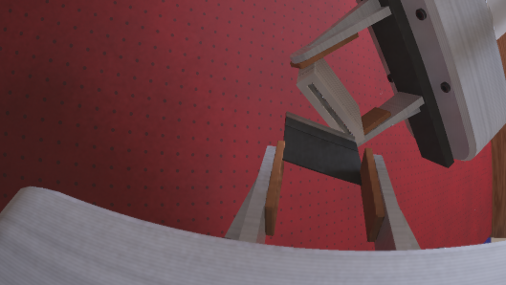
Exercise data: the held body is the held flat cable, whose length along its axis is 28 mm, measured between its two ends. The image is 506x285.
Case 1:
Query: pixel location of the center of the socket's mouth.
(332, 113)

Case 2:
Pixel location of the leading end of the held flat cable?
(321, 125)

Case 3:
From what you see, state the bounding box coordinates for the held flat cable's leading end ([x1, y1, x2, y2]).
[286, 111, 353, 138]

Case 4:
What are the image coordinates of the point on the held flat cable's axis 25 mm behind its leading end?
(325, 167)

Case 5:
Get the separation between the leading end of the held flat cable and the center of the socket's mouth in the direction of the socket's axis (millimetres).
3.4 mm

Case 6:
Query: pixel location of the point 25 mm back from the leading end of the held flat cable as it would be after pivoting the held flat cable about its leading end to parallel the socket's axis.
(320, 170)

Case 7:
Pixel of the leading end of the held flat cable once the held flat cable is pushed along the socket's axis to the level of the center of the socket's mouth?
(321, 120)

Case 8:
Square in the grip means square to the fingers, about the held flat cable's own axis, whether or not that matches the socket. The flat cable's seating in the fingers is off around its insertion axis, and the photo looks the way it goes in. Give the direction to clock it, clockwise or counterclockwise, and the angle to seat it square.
counterclockwise, 19°

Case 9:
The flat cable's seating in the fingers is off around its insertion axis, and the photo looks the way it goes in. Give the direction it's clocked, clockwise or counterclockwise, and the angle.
clockwise, 19°

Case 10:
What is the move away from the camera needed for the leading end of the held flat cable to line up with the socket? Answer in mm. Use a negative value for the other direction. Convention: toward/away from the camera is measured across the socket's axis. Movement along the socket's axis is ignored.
-3.0

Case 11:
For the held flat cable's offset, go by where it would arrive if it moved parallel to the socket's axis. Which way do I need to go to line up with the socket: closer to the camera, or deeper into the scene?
Closer to the camera.

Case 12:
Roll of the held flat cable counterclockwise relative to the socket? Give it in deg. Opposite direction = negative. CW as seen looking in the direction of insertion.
30

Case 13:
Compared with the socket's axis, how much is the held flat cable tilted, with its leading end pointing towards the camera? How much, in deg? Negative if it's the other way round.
-3

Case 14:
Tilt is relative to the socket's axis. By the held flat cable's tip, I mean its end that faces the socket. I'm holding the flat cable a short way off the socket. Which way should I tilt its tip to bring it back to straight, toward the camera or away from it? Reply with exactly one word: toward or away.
toward
